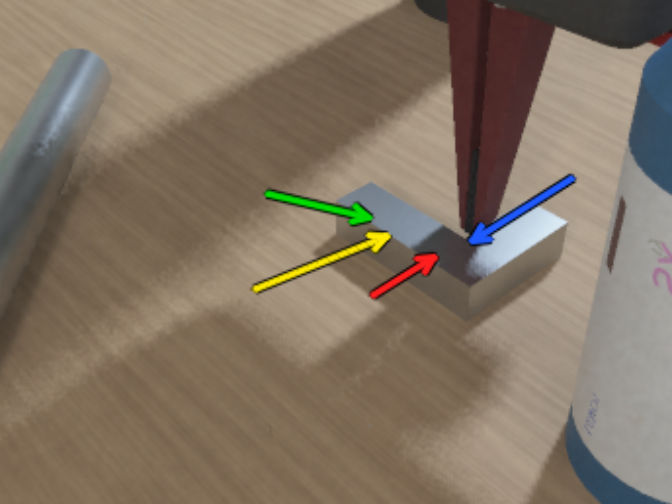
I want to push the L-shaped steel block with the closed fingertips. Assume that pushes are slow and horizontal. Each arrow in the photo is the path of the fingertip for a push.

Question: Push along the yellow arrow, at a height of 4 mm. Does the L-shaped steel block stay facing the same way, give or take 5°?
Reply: No
